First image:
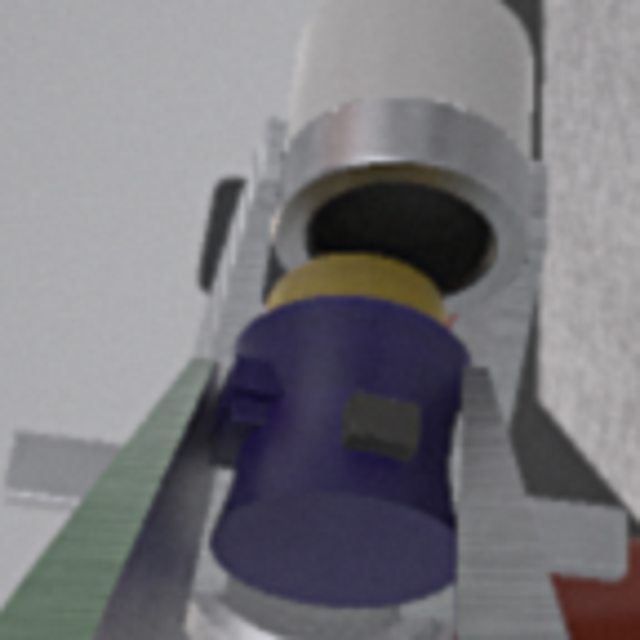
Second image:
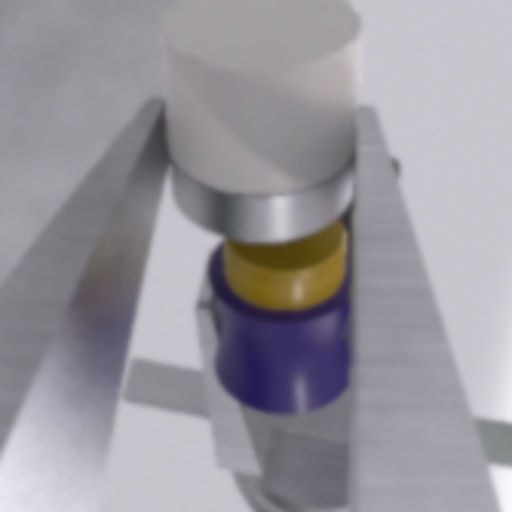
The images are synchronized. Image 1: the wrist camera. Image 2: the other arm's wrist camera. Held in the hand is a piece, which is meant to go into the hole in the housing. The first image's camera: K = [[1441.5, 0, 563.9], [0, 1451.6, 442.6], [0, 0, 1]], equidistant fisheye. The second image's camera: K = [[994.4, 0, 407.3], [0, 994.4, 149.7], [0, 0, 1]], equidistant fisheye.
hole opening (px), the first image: (400, 245)
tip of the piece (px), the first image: (357, 307)
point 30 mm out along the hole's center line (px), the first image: (386, 457)
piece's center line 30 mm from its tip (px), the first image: (339, 528)
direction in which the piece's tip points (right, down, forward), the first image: [-0.01, -0.86, 0.51]
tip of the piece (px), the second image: (284, 232)
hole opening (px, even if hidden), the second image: (262, 185)
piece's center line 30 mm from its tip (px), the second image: (285, 348)
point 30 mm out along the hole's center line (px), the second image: (263, 307)
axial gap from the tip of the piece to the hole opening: 0.8 cm
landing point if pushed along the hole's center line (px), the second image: (285, 198)
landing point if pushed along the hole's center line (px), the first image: (362, 257)
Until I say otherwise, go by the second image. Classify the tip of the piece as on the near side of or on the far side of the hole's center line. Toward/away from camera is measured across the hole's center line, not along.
near side
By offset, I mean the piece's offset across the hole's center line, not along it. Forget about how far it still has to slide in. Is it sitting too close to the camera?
Yes
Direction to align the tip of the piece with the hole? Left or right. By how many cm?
left, 0.4 cm
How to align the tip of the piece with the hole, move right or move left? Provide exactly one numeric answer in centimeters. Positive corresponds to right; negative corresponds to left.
-0.4
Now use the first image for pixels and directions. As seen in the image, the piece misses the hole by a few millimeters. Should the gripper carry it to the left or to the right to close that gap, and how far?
To the right, 5 mm
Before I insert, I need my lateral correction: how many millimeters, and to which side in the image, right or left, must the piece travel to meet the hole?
5 mm, right
